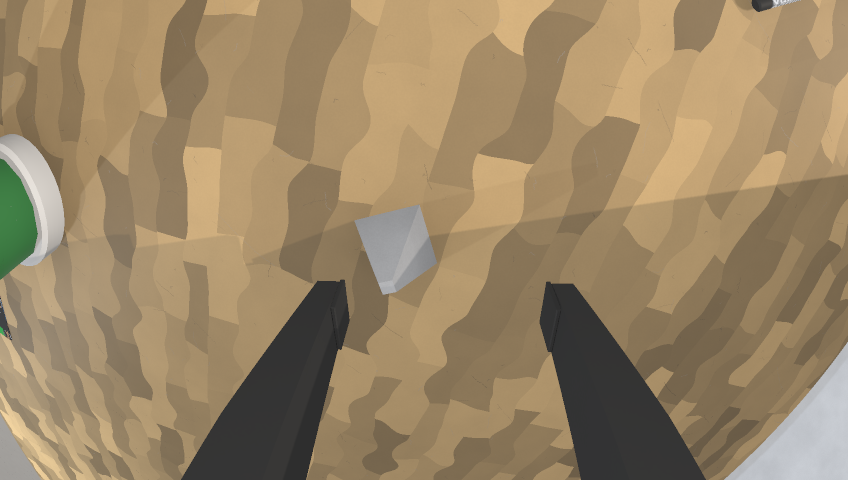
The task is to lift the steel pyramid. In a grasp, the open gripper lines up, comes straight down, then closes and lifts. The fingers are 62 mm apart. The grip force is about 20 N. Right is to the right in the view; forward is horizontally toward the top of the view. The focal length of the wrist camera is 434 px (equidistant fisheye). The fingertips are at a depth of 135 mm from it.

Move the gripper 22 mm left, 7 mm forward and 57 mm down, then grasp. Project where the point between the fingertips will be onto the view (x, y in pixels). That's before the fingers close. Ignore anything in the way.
(392, 208)

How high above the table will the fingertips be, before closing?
20 mm

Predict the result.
The fingers miss it, and close on air.

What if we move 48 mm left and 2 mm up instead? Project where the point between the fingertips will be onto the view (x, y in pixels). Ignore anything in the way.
(294, 300)

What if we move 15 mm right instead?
(492, 302)

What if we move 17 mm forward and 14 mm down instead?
(446, 232)
